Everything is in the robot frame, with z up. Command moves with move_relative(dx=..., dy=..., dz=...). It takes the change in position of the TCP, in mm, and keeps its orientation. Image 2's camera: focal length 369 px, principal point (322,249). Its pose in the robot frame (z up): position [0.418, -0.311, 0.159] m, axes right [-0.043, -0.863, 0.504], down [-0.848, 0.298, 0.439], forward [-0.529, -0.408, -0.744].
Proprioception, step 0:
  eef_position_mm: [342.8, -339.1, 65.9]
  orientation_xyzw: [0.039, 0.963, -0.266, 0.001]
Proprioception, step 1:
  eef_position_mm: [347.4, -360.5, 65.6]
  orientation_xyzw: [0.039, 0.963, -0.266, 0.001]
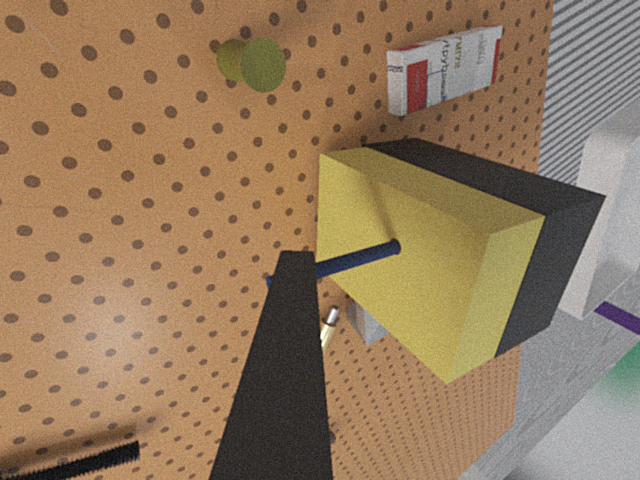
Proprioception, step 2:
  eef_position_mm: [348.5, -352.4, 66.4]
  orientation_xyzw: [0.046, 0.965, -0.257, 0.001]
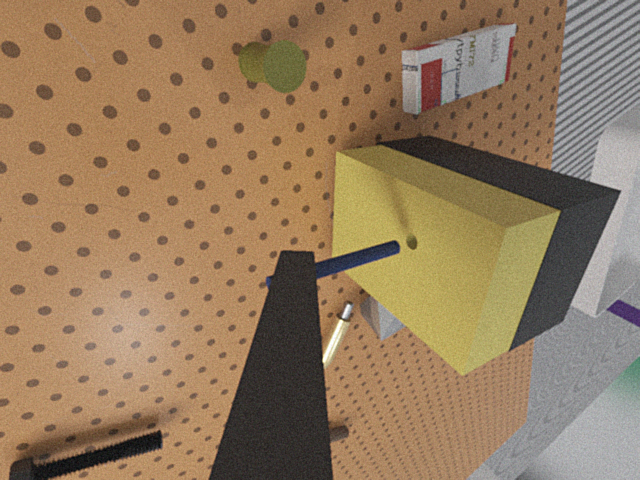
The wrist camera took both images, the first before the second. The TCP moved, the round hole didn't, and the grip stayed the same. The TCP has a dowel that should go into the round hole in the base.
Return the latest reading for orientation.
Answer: [0.046, 0.965, -0.257, 0.001]
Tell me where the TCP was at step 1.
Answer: [347.4, -360.5, 65.6]
